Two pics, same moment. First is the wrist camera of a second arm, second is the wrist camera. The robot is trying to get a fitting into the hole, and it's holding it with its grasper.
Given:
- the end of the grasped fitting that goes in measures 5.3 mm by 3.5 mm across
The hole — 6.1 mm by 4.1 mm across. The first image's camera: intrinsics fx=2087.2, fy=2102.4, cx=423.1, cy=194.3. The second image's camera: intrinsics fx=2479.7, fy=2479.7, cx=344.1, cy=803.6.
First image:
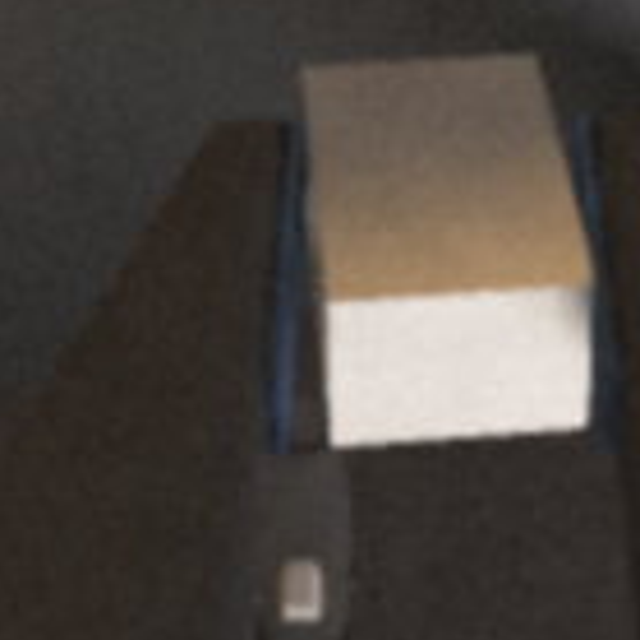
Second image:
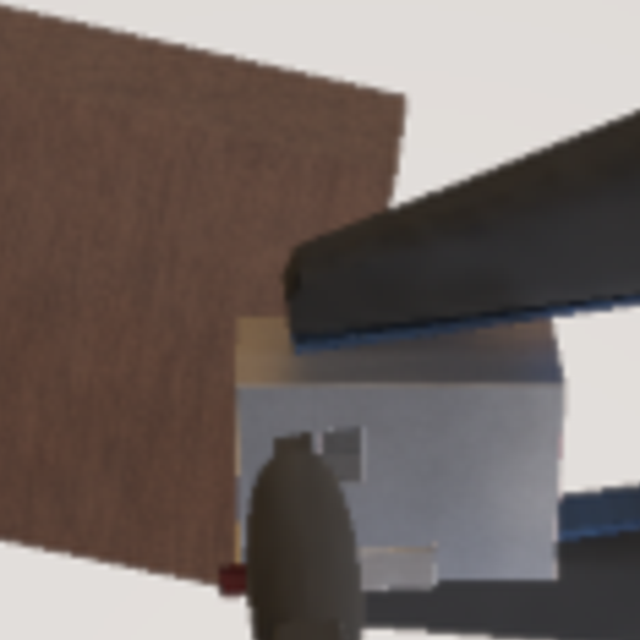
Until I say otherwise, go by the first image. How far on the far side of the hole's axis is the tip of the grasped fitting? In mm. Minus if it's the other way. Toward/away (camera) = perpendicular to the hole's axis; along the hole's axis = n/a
3.9
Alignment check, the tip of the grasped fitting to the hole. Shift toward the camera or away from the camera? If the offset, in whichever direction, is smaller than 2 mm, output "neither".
toward
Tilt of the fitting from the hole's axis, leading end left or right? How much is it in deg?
0°
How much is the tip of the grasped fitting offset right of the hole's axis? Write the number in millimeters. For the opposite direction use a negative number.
-9.6
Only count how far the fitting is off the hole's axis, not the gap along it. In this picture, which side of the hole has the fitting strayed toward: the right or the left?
It has strayed toward the left.
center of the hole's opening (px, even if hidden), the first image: [392, 270]
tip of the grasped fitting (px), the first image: [294, 386]
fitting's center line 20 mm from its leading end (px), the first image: [300, 530]
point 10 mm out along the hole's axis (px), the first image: [392, 350]
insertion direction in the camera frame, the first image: [0.01, -0.78, -0.63]
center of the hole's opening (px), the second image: [340, 455]
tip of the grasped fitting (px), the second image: [293, 457]
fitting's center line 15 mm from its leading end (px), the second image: [300, 540]
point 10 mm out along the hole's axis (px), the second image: [341, 505]
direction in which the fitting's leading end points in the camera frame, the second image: [-0.05, -0.58, 0.81]
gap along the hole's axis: 18.2 mm
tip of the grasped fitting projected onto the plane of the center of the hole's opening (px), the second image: [293, 369]
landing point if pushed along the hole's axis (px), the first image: [288, 244]
